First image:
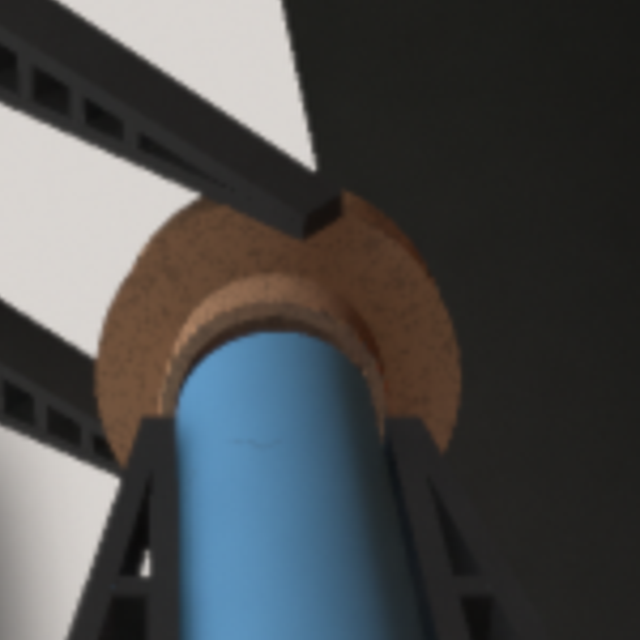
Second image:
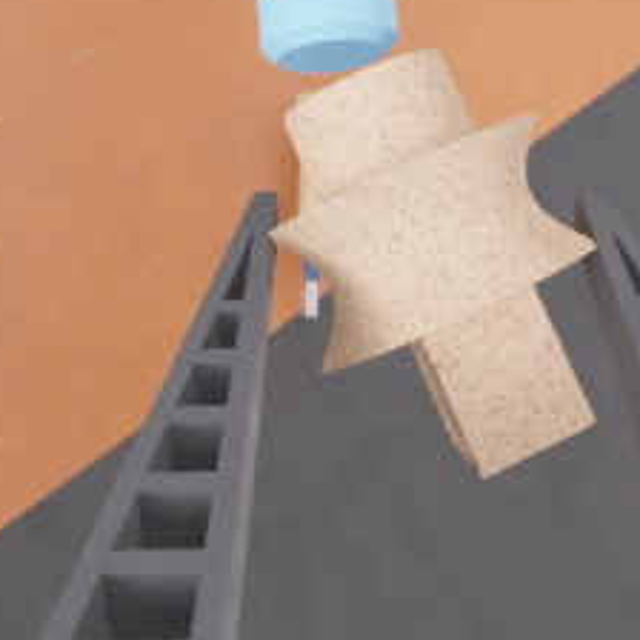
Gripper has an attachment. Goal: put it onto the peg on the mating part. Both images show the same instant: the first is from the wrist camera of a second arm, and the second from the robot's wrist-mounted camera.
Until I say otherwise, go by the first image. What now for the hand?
Tilt the attachment's back end 3° left and 18° to the near side, pivoting on its leading end. Shift the attachment 3.9 mm to the near side. Then guide it straight on.
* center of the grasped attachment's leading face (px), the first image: [274, 412]
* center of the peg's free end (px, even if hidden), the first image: [274, 407]
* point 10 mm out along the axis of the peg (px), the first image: [269, 358]
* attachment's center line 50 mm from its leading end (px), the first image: [280, 316]
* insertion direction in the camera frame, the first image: [0.00, 0.41, -0.91]
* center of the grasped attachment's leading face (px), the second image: [361, 85]
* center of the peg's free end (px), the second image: [332, 57]
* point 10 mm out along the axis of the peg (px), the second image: [339, 120]
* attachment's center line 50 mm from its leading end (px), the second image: [504, 403]
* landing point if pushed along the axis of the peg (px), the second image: [357, 54]
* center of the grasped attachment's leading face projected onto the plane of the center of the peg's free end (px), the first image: [276, 437]
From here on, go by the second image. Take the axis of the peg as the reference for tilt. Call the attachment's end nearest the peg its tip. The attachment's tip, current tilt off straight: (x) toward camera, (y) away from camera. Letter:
x
